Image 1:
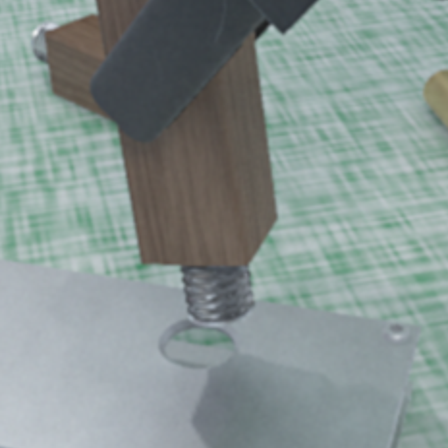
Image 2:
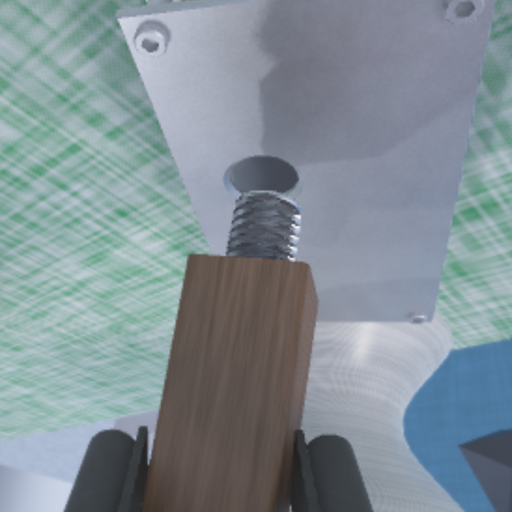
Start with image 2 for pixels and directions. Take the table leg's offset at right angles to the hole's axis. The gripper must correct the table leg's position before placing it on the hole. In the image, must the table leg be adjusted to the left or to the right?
To the left
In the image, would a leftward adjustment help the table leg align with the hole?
Yes
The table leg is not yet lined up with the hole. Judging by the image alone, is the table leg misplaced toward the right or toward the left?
Toward the right
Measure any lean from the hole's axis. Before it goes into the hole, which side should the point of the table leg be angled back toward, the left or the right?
It should be angled back toward the left.
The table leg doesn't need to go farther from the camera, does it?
Yes, it does.
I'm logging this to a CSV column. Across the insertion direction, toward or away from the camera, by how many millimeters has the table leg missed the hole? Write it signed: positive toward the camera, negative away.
7.2
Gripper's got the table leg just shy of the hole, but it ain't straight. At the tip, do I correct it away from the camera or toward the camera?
Away
